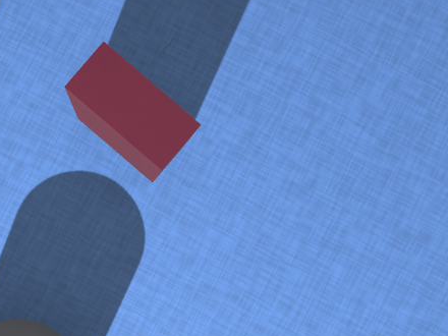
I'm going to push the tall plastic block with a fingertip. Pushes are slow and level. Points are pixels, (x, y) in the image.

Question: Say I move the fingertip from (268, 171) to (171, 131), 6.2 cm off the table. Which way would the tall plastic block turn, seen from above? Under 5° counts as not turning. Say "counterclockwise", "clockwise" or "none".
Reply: none
